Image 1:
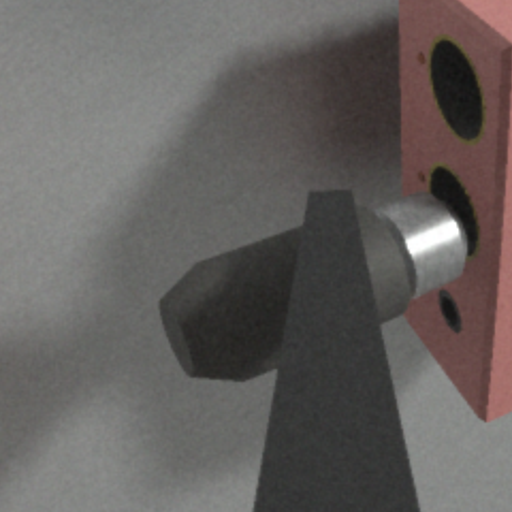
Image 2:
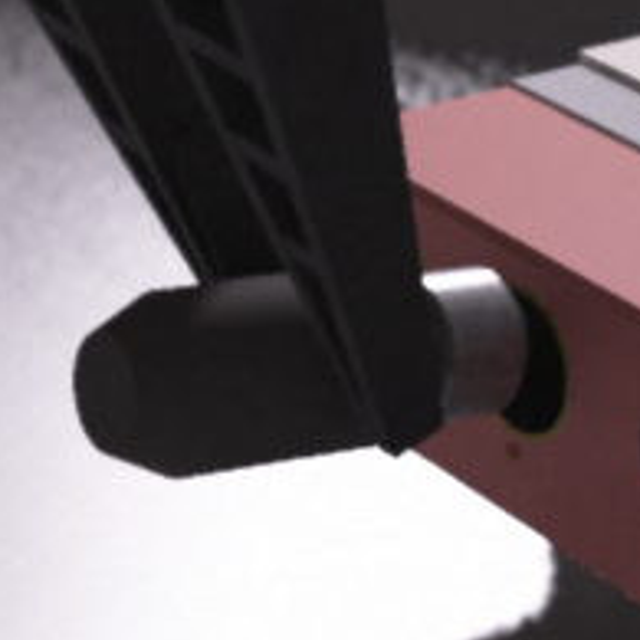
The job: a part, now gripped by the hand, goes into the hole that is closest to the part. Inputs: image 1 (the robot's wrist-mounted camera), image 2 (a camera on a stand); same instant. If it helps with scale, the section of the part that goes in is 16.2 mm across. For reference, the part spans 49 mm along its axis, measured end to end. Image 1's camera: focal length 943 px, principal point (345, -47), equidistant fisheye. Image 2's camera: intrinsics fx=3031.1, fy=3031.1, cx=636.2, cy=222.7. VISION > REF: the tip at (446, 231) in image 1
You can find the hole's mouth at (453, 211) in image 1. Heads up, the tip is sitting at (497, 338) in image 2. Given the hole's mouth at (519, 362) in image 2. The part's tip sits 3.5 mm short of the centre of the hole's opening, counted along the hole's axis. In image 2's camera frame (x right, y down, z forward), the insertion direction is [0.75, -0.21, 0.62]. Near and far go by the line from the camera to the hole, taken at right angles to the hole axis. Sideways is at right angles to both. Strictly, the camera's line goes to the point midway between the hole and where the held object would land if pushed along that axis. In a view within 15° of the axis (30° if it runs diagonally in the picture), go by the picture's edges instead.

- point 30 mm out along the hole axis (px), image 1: (290, 267)
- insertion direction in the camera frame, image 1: [0.91, -0.21, 0.36]
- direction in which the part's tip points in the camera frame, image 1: [0.86, -0.21, 0.47]
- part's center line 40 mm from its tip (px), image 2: (180, 382)
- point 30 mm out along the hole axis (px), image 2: (295, 430)
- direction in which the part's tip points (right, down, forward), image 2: [0.77, -0.09, 0.63]
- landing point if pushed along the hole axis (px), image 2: (521, 330)
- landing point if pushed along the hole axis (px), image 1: (464, 224)

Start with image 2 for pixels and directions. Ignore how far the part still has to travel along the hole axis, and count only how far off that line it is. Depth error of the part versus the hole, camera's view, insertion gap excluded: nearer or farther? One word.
nearer

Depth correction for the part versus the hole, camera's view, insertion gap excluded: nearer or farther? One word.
farther

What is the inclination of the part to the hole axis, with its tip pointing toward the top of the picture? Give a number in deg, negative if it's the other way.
-7

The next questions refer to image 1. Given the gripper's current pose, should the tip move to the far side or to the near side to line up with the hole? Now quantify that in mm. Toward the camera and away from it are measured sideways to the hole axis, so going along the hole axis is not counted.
far side, 3 mm

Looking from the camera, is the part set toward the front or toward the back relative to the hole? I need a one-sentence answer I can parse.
It is set toward the front.

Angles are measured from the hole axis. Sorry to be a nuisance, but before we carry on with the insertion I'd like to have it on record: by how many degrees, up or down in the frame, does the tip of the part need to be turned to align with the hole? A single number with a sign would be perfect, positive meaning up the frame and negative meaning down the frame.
-3°

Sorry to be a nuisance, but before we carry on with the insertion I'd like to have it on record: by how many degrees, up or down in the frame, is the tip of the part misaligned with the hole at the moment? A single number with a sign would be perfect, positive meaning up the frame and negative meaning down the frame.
+3°
